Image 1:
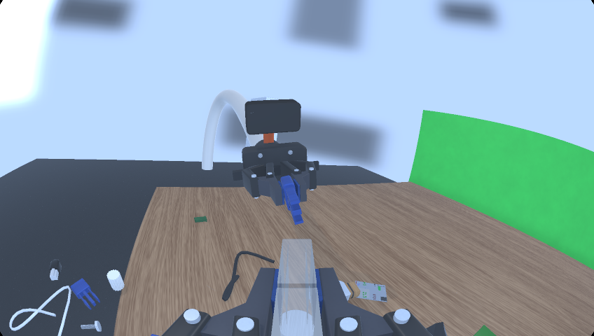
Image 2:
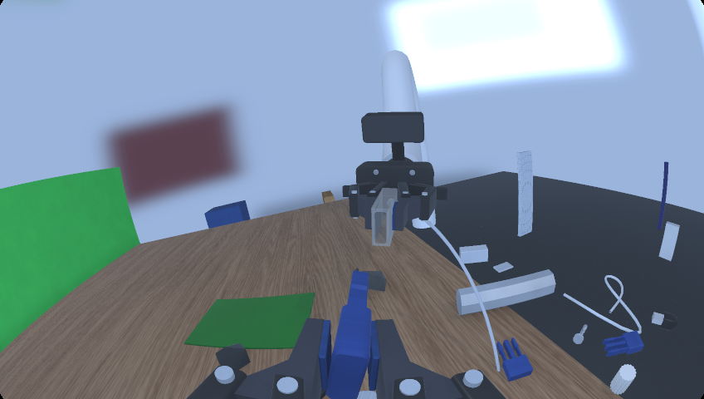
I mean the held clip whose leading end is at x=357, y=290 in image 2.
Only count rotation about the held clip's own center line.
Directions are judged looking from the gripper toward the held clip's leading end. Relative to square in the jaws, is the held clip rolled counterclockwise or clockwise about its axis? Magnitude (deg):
7.4 degrees clockwise

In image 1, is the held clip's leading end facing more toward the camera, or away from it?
toward
